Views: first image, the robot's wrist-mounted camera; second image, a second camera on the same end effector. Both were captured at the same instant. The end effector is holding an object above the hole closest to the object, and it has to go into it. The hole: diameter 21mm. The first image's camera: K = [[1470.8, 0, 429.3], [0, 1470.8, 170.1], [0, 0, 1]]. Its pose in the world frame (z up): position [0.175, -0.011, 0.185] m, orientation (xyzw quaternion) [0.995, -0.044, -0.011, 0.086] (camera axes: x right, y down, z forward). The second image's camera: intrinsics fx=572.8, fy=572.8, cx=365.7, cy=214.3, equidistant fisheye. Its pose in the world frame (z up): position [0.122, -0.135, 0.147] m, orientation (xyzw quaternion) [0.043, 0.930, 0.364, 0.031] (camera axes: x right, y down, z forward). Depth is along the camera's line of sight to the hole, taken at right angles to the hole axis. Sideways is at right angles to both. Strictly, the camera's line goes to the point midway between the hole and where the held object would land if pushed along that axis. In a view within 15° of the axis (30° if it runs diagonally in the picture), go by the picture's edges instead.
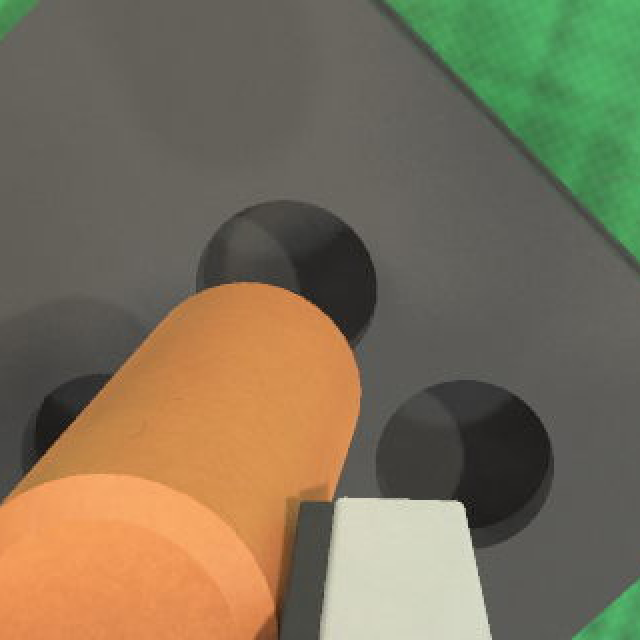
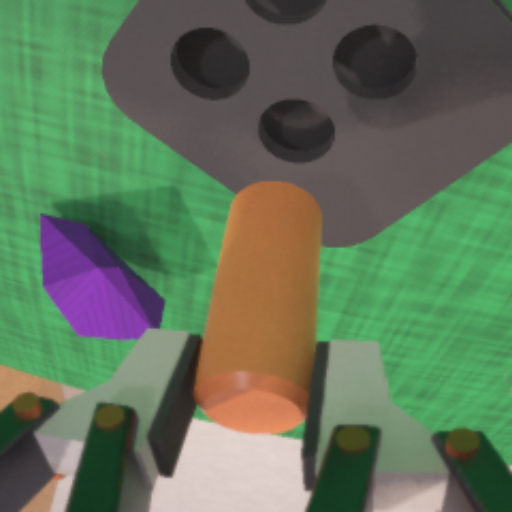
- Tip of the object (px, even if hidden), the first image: (253, 383)
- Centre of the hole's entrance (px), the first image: (286, 289)
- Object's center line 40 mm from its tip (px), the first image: (145, 573)
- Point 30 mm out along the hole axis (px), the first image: (251, 369)
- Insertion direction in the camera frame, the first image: [0.01, -0.17, 0.99]
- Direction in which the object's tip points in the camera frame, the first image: [0.06, -0.17, 0.98]
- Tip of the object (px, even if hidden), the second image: (276, 210)
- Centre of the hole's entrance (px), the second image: (296, 132)
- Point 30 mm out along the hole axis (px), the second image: (280, 207)
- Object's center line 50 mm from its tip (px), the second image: (252, 412)
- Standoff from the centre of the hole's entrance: 32.1 mm
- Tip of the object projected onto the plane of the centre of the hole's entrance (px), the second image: (294, 129)
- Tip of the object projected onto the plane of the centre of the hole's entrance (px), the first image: (290, 296)
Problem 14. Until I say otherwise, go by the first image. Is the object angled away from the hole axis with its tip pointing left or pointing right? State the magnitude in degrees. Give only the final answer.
Right, 2 deg
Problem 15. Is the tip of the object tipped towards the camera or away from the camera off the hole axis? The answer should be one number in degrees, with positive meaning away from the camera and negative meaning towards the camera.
-1
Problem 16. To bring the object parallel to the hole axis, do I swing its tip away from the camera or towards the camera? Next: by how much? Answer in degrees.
Away, 1 deg
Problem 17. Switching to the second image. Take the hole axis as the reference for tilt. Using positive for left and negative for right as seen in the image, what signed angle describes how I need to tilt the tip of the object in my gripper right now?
-3°
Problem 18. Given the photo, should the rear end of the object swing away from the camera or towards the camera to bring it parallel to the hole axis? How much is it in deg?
Away, 1 deg
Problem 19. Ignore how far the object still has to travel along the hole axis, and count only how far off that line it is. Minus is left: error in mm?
-0.7 mm
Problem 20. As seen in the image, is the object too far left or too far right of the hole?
Too far left
